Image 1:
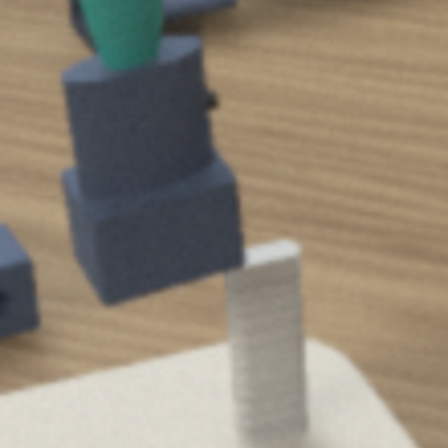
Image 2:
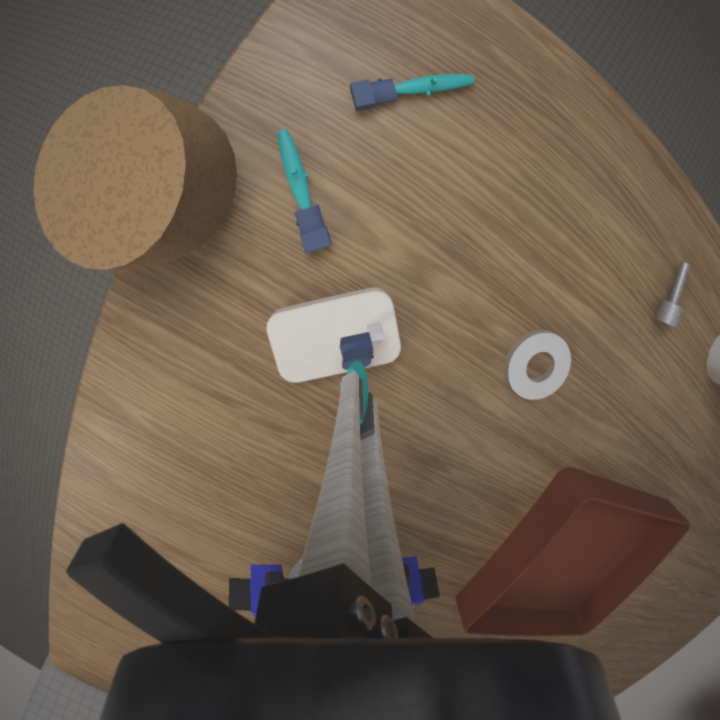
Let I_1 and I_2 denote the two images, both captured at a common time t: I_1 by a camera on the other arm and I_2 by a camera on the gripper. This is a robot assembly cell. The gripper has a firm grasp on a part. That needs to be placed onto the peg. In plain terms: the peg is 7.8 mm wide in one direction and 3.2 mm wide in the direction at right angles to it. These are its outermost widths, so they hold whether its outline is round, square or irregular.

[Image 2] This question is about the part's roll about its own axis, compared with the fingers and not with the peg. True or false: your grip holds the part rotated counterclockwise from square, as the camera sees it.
False
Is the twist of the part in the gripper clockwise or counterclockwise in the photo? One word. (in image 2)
clockwise
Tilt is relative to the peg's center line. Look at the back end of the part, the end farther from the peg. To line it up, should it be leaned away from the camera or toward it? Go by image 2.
Toward it
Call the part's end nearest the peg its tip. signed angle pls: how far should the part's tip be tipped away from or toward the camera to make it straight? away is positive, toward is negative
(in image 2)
+4°
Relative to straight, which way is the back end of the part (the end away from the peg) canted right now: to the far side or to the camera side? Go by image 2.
Far side
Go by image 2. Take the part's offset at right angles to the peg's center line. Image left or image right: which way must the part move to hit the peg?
Image right
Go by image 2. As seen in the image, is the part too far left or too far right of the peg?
Too far left
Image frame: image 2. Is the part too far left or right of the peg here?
left
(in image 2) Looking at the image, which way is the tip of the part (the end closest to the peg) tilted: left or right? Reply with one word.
right
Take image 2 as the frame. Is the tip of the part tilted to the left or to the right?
The tip is tilted to the right.
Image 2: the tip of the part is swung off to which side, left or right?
right
